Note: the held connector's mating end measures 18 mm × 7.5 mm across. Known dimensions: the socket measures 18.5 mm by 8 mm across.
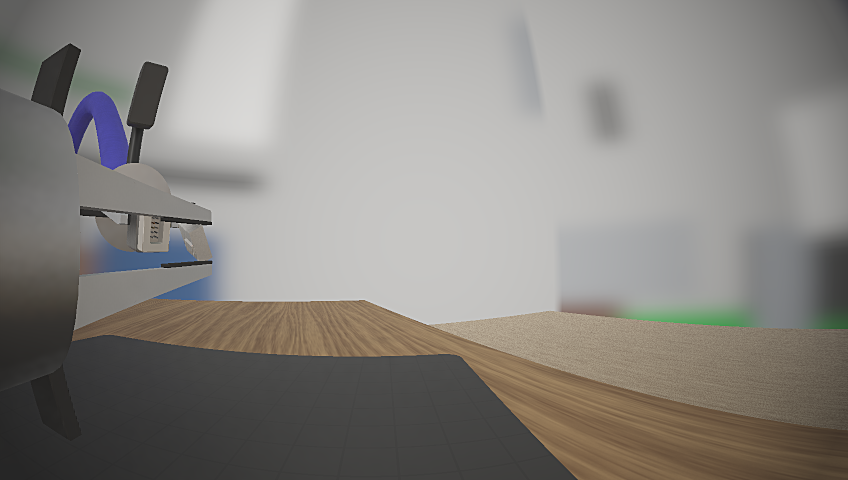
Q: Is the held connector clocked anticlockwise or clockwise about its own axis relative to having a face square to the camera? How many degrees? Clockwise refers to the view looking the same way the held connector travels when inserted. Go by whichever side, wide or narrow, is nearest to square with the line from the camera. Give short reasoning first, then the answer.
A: Across its leading end, its midline runs from (182, 237) to (193, 230)
Square to the camera, that would run from (183, 239) to (192, 228)
So it's rolled about 25° clockwise
=> Clockwise, 25°
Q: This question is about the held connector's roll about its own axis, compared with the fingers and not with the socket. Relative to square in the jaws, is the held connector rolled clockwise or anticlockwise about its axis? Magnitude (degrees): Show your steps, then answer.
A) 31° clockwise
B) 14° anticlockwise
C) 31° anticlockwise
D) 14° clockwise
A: Across its leading end, its midline runs from (182, 237) to (193, 230)
Square in the fingers, that would run from (181, 233) to (193, 233)
So it's rolled about 31° anticlockwise
=> C
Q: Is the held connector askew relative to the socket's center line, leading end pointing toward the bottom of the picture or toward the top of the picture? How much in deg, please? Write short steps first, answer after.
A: Leading end at (187, 233)
10 mm back along its center line: (195, 240)
If it were straight, that would be at (196, 236)
The difference has a component of 4.4 px toward the bottom of the picture
At about 2.0 px/mm, that's 4.4 / 2.0 = 2.2 mm
Its tail end leans asin(2.2 / 10) = 13° that way, so its leading end points toward the top of the picture
=> Up, 13°
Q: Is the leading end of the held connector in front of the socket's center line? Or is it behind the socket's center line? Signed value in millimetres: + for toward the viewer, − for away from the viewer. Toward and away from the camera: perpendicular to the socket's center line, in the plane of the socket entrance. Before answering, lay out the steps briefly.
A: Leading end at (187, 233), socket at (157, 226)
Gap along the axis ≈ 11.8 mm
Pushed straight in, it lands at (178, 230)
Its miss has a component of 21.5 px away from the viewer
Scale that way ≈ 1.55 px/mm
Offset = 21.5 / 1.55 = 13.9 mm
=> -13.9
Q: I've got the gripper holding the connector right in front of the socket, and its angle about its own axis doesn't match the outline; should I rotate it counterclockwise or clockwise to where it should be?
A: Rotate it 31° clockwise.
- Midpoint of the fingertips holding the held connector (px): (208, 242)
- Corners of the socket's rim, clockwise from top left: (152, 207), (165, 208), (162, 243), (149, 243)
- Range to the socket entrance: 19.3 cm
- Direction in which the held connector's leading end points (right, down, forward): [-0.86, -0.37, 0.36]
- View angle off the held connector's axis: 33°
